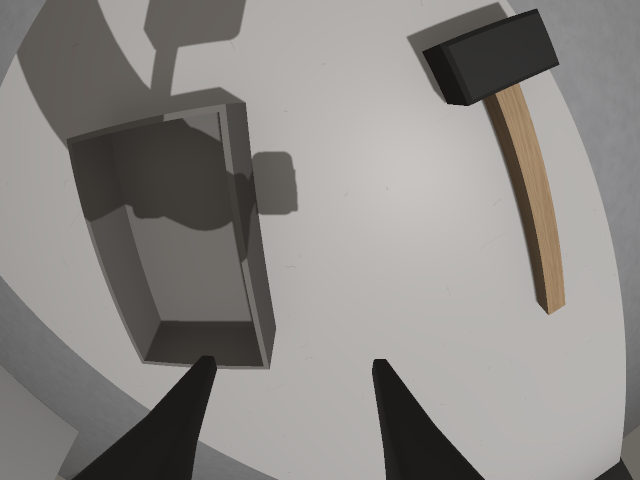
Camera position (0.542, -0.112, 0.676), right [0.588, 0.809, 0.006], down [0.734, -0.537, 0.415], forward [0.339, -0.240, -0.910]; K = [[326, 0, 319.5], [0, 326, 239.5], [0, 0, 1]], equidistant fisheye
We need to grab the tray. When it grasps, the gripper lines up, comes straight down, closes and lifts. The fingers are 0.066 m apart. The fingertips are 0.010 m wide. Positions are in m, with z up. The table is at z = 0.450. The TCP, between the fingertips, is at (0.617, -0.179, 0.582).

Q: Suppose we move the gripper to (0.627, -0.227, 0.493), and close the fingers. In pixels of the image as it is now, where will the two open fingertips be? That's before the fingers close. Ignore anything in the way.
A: (212, 307) and (303, 309)

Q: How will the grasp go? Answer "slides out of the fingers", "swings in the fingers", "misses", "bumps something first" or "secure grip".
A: secure grip
